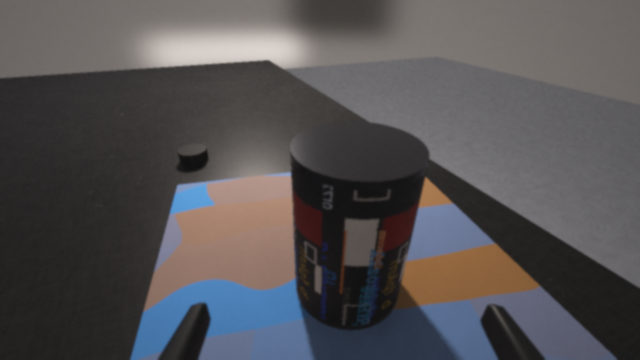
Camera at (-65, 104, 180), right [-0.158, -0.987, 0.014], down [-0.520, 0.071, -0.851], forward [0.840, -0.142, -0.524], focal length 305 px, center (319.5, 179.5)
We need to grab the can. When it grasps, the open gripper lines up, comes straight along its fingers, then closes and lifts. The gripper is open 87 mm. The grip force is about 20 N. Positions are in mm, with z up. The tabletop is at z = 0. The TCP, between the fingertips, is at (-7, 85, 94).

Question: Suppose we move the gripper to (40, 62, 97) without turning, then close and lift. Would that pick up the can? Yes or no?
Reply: No

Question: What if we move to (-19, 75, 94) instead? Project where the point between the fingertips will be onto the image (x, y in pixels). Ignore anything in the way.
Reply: (392, 343)

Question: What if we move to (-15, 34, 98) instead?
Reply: (515, 306)

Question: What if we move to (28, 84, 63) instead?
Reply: (327, 287)
